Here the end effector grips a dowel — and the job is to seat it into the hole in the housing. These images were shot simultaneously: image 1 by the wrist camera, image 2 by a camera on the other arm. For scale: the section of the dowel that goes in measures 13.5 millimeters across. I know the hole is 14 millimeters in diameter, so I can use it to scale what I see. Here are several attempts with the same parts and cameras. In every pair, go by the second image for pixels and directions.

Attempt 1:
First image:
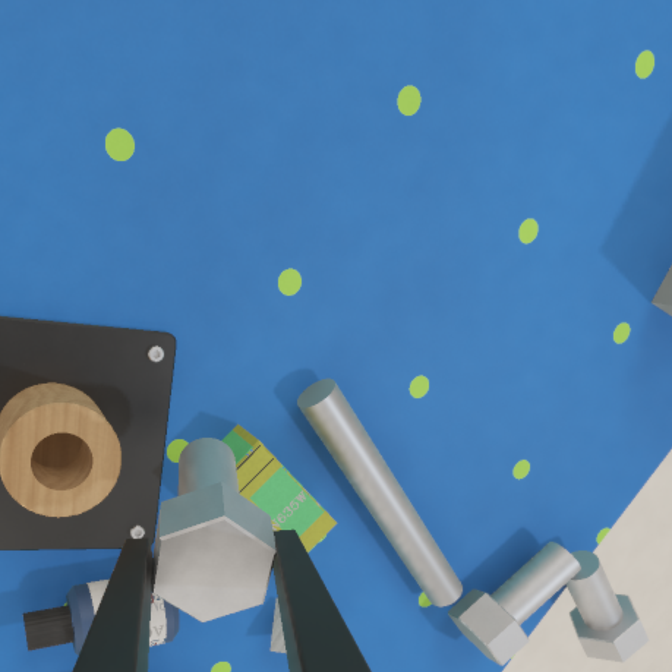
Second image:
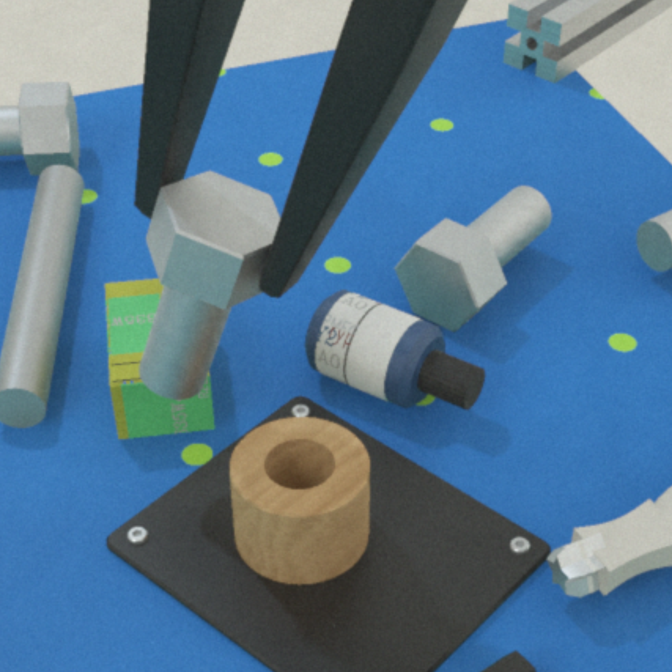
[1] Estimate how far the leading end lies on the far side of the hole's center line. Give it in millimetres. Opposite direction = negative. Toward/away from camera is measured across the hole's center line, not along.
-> 23

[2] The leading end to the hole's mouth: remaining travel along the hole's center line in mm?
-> 6 mm

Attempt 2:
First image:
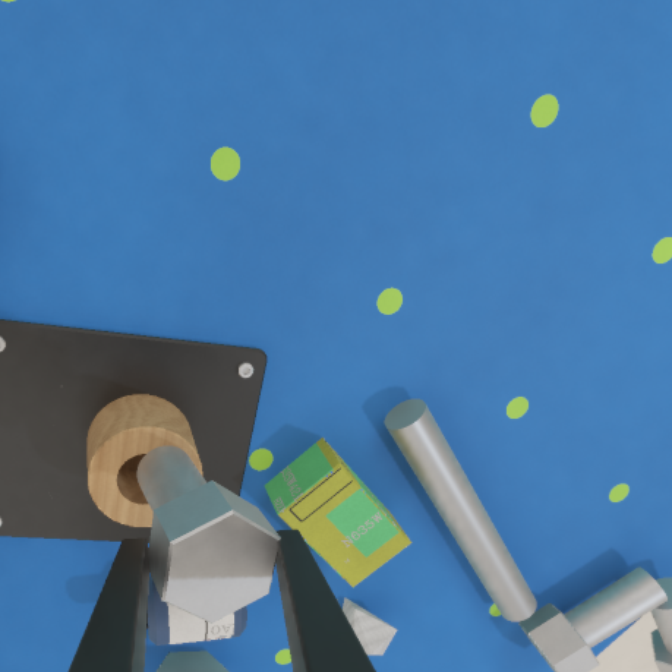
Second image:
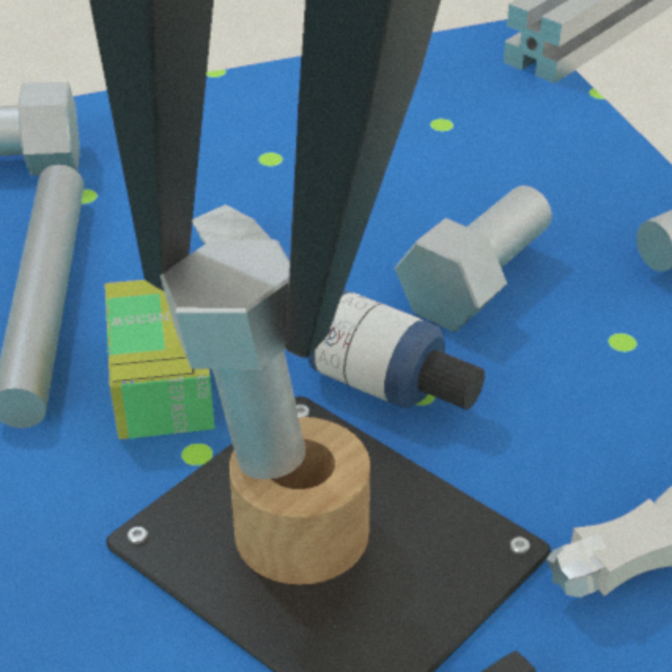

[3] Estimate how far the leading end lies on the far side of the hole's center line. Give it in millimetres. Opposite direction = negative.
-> 0

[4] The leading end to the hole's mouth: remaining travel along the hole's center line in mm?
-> 3 mm

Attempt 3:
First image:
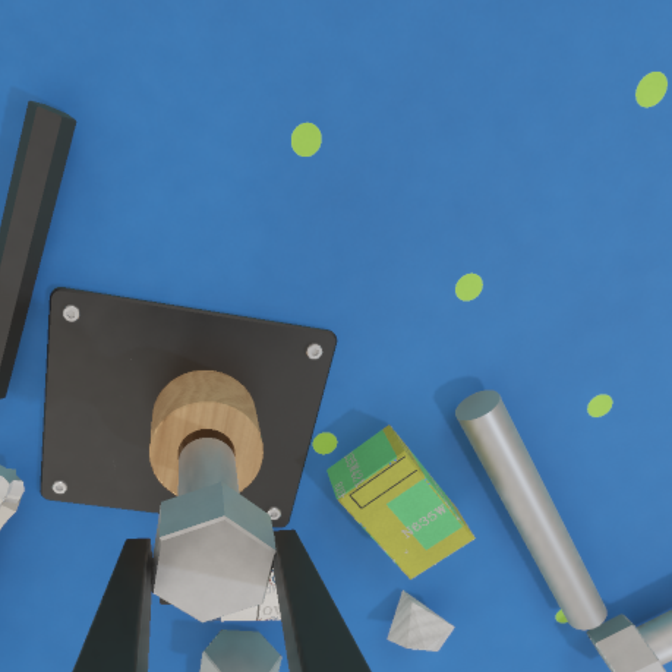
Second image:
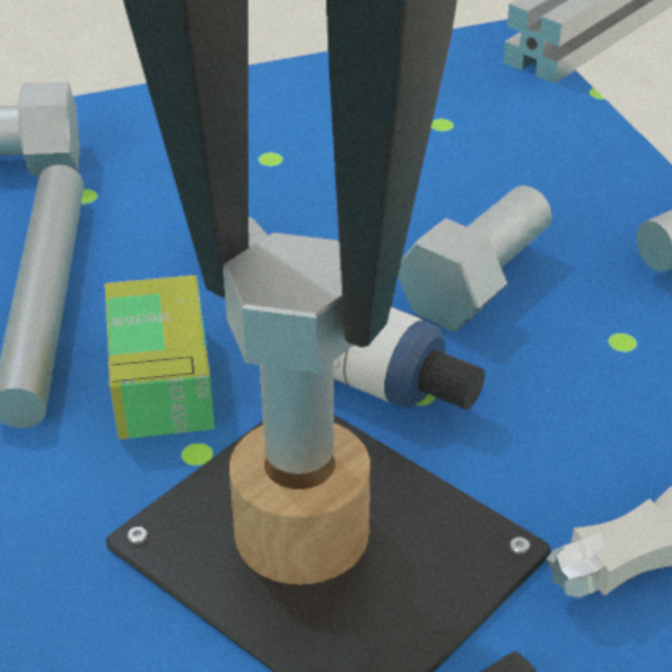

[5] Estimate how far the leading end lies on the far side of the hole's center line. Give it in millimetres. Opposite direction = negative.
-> 0

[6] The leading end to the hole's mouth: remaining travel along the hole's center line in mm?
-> 4 mm

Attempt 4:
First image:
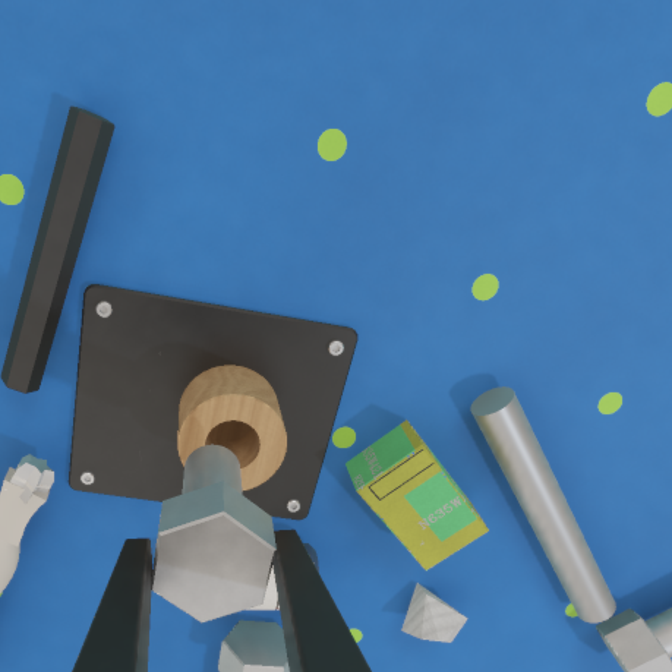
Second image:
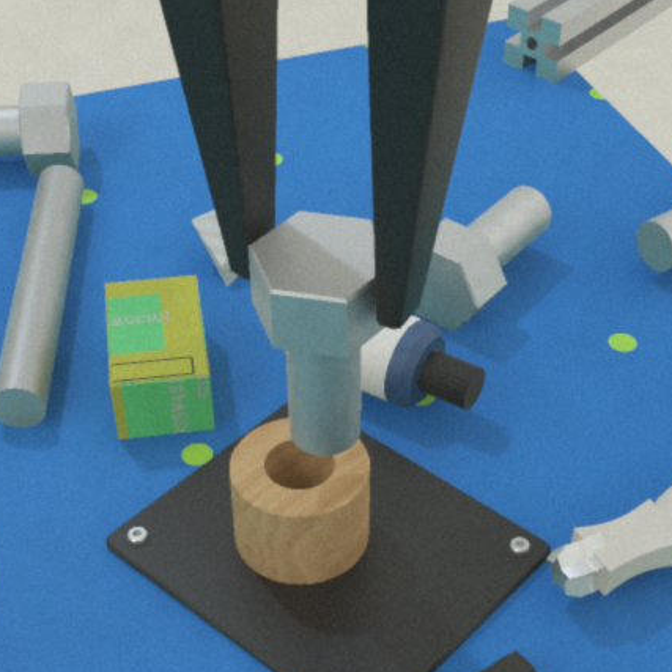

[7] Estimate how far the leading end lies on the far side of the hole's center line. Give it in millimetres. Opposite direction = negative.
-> -2

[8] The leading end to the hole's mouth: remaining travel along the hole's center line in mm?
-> 11 mm

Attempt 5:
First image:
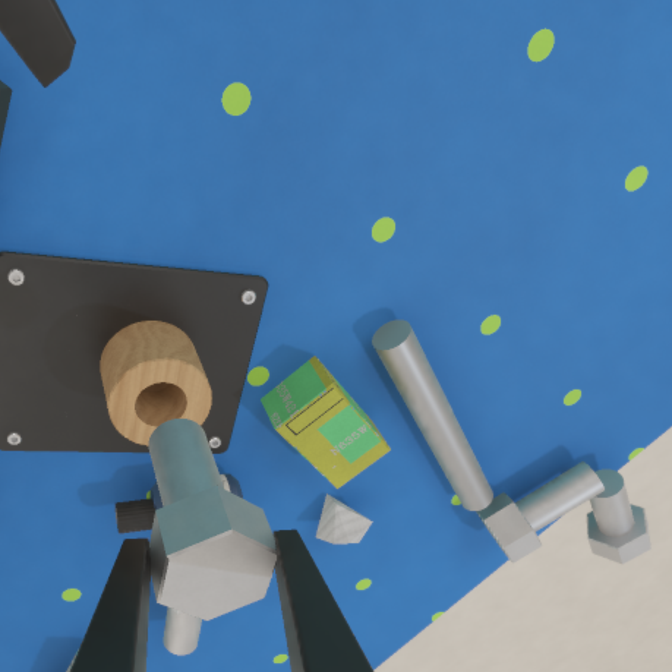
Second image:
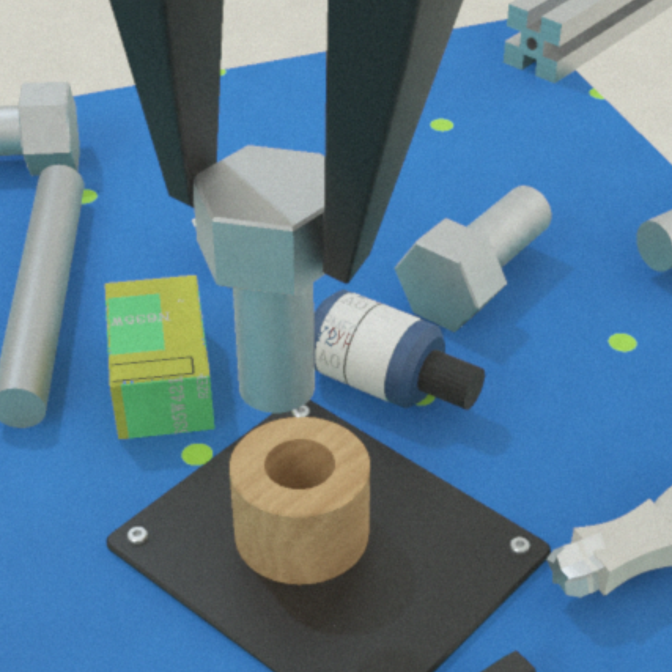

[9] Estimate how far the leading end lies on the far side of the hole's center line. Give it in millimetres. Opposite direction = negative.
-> -6

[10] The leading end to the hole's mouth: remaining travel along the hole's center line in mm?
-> 26 mm

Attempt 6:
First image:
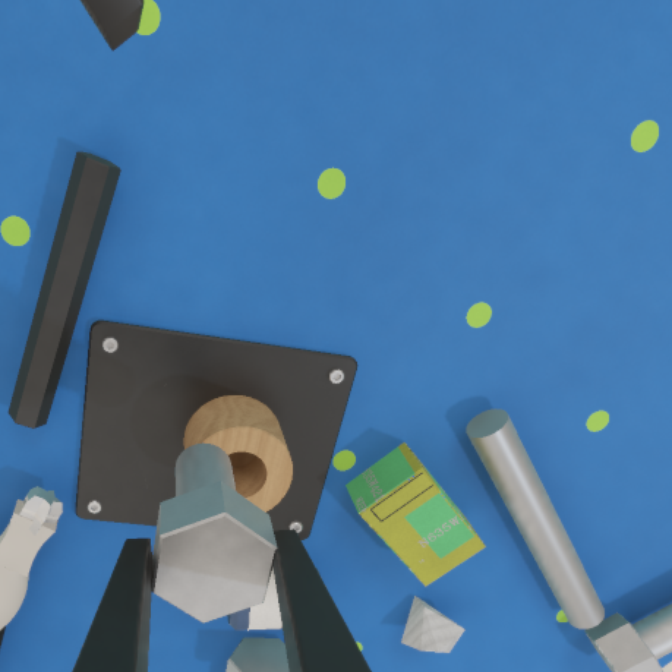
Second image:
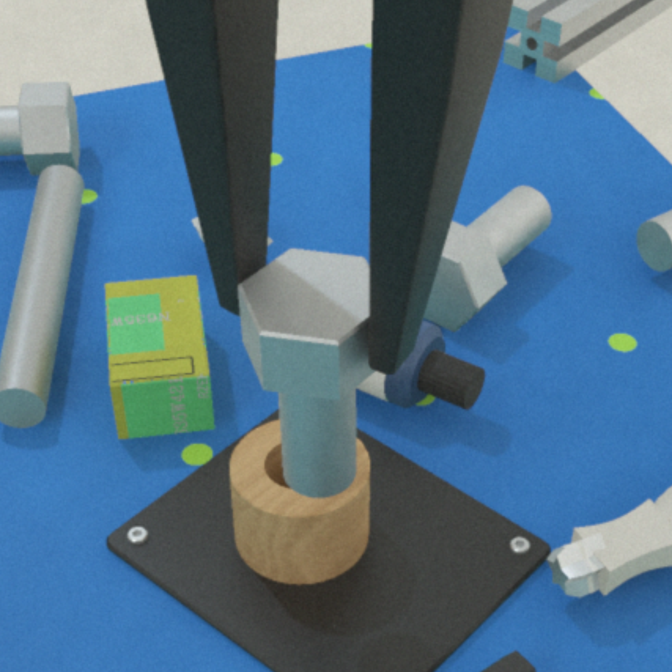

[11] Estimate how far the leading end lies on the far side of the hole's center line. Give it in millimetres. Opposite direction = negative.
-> -13

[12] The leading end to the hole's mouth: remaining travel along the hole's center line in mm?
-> 11 mm
